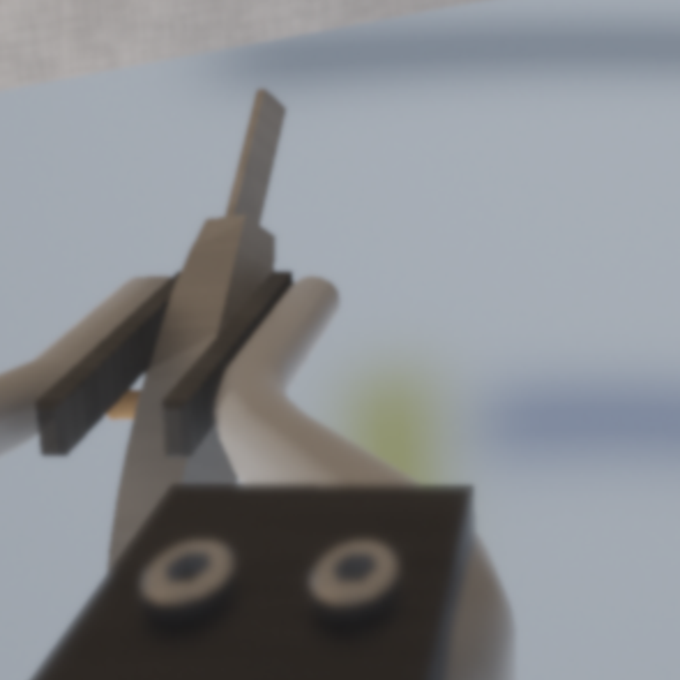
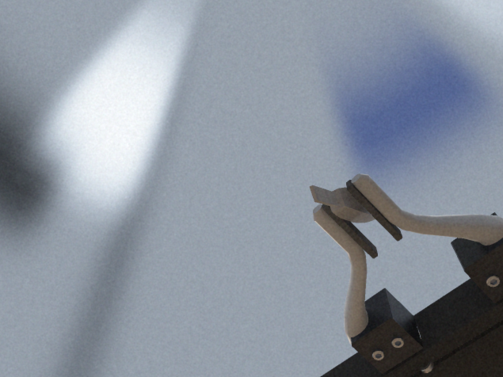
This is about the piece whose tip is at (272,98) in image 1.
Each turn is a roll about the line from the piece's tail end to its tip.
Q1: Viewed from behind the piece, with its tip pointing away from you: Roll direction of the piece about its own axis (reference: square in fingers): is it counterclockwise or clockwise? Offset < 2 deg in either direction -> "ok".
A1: counterclockwise

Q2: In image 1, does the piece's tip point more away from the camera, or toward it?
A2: away

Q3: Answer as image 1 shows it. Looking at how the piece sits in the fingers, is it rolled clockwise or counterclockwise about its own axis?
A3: counterclockwise
